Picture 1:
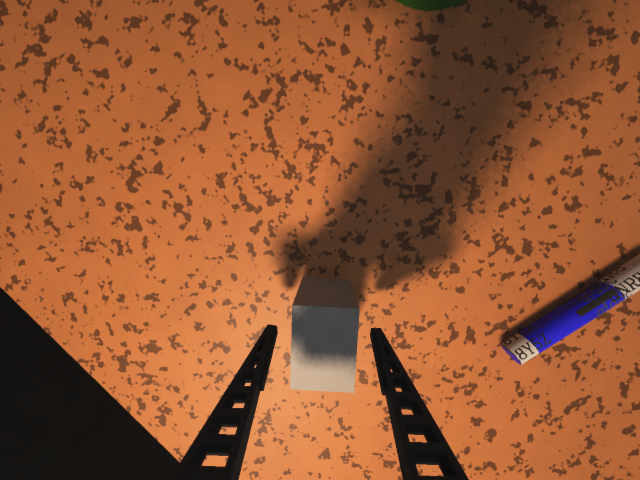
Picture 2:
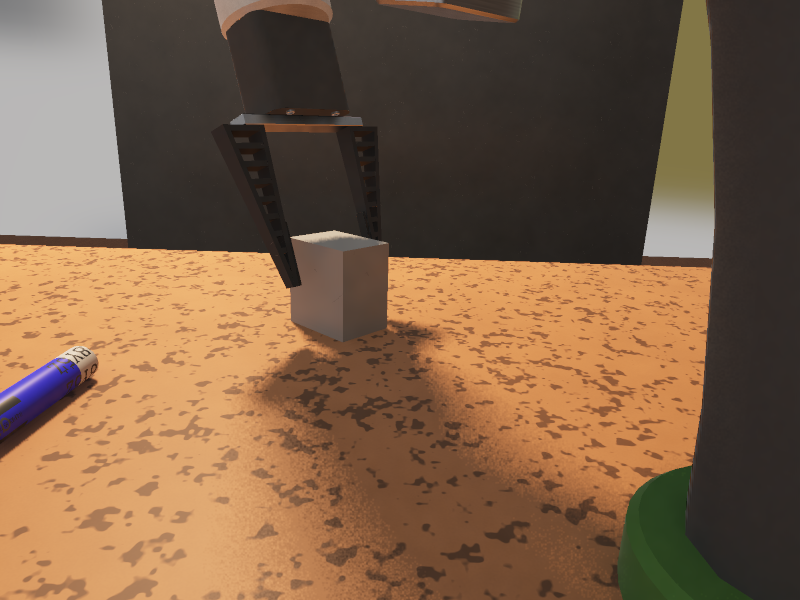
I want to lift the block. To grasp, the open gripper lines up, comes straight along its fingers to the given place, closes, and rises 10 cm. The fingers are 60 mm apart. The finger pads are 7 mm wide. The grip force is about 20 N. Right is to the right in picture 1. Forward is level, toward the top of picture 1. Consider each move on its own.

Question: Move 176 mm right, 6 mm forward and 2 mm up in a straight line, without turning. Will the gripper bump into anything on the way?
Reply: Yes

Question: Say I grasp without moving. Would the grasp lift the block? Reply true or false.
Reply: true

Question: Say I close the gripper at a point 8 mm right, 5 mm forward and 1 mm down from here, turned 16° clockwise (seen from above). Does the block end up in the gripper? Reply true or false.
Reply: true

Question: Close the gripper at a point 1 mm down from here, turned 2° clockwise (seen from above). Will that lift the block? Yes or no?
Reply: Yes

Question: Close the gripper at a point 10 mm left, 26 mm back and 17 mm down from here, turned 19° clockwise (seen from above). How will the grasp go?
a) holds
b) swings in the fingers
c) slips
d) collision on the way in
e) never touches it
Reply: c

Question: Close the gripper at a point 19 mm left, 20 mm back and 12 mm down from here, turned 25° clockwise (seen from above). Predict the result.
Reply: A finger catches its edge, and pushes it aside.

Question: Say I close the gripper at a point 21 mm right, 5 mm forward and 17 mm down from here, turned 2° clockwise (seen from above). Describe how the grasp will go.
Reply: A finger hits the block on the way in.

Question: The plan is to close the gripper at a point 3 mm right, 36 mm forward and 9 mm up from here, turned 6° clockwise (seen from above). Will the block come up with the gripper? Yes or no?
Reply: No

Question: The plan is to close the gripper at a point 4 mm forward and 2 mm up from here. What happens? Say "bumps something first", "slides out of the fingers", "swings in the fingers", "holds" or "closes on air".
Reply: holds

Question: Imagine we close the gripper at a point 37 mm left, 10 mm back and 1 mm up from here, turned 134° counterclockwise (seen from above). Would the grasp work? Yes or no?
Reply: No

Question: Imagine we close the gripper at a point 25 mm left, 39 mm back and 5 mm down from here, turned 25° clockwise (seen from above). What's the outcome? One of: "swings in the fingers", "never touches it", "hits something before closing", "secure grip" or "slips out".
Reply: never touches it

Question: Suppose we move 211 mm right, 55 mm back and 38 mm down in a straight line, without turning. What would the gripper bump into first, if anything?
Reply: The block

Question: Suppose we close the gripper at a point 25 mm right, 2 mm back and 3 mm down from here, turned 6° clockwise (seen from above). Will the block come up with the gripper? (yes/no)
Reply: no
